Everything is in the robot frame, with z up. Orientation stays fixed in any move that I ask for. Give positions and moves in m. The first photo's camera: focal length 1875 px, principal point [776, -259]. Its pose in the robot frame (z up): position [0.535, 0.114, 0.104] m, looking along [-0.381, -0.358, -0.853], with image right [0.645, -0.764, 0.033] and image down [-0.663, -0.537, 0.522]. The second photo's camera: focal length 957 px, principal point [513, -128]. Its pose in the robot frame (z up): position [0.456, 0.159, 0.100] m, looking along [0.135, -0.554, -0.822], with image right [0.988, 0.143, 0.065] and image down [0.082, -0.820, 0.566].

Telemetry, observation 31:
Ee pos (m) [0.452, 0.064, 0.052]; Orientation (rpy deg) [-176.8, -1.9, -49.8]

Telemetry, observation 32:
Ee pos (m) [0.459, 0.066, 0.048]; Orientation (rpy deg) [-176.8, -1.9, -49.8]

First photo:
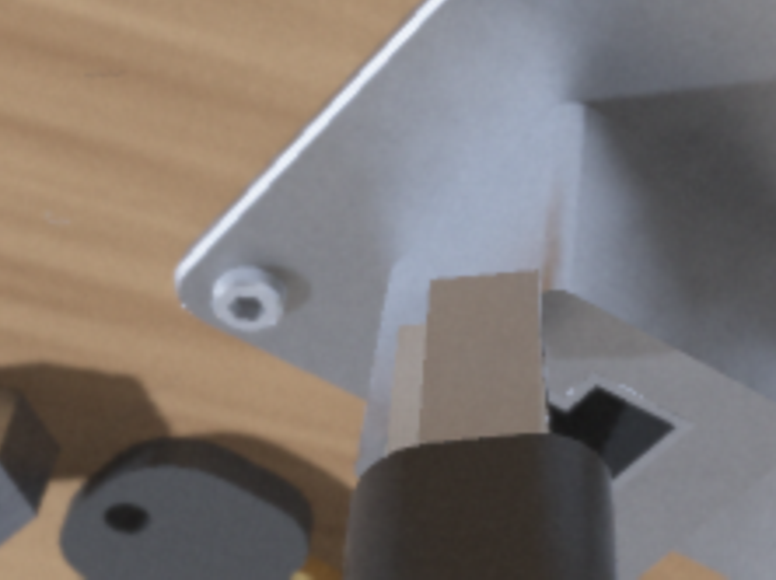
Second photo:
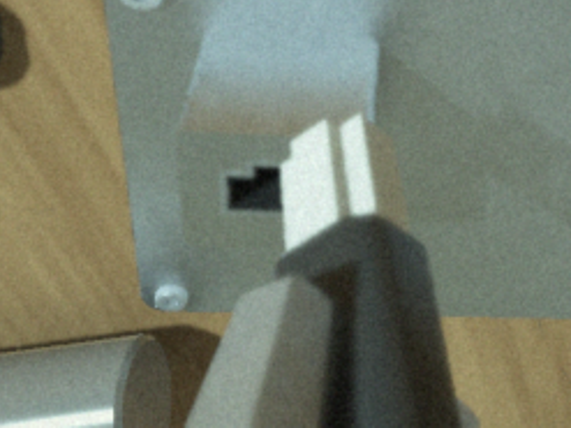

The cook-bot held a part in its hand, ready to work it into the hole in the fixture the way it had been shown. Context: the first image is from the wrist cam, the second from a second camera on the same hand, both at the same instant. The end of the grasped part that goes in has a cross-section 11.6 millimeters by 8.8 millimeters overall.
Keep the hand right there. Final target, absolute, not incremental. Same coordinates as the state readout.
[0.459, 0.066, 0.048]
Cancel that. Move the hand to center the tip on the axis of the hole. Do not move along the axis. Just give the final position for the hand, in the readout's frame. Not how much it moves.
[0.451, 0.053, 0.048]
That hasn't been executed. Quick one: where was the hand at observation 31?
[0.452, 0.064, 0.052]
